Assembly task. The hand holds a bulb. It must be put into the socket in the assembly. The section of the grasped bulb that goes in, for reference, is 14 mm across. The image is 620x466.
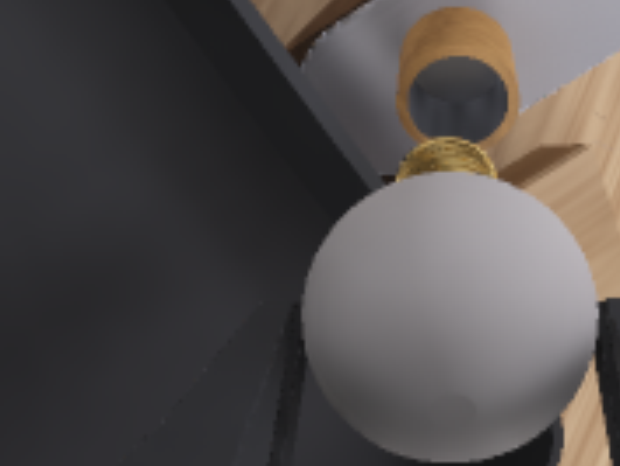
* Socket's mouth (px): [458, 102]
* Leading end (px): [446, 180]
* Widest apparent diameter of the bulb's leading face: 99 px
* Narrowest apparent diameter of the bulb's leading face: 87 px
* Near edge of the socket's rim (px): [457, 55]
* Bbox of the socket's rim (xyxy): [407, 55, 508, 146]
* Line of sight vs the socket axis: 27 deg
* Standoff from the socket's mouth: 11 mm
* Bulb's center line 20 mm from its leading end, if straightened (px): [447, 269]
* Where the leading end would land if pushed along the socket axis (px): [446, 142]
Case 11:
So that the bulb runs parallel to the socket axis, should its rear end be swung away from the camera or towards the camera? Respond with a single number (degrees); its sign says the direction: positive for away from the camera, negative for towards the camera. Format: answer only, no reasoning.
4
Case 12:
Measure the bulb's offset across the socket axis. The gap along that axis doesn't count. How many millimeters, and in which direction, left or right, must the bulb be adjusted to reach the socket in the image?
2 mm, right
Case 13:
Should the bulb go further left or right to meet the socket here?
right
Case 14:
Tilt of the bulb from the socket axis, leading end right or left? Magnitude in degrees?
0 deg
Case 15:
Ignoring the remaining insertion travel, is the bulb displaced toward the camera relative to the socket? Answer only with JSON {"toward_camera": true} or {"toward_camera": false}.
{"toward_camera": false}
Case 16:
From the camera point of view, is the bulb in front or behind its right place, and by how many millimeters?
Behind, 6 mm
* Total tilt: 4 deg
